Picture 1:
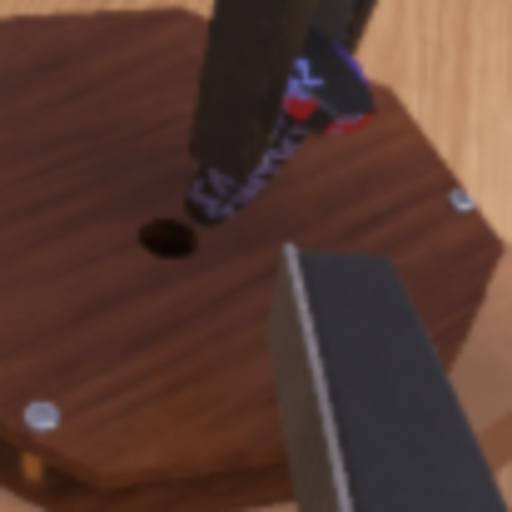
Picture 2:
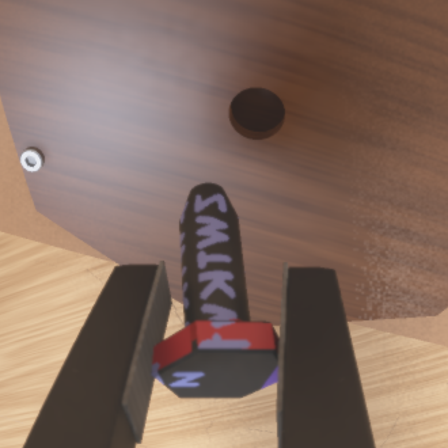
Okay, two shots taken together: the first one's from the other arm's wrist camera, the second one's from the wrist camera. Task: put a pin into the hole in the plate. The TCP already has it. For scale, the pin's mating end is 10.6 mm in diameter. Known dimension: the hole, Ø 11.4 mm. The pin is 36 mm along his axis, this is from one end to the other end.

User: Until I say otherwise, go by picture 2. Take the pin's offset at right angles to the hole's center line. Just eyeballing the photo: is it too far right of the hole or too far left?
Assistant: It's too far left.
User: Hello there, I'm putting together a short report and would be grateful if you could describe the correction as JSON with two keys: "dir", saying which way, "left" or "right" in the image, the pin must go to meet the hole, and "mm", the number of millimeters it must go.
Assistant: {"dir": "right", "mm": 5.2}
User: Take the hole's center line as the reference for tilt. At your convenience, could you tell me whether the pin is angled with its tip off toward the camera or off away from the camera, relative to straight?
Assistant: Toward
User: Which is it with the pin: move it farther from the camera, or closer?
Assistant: Move it closer to the camera, 11.1 mm.
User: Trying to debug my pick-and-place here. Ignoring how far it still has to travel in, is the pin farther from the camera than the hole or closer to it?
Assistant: Farther
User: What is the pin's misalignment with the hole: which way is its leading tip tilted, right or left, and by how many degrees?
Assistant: Left, 15 degrees
